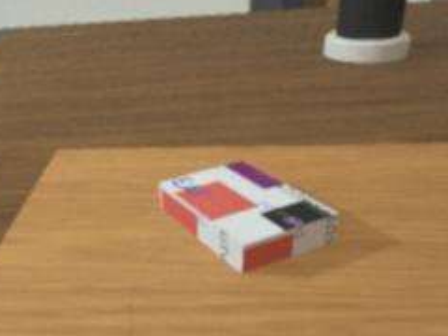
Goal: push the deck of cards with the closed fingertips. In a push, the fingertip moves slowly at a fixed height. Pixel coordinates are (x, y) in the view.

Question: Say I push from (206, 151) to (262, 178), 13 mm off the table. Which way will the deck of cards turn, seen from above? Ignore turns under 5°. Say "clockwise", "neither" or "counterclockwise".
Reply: clockwise
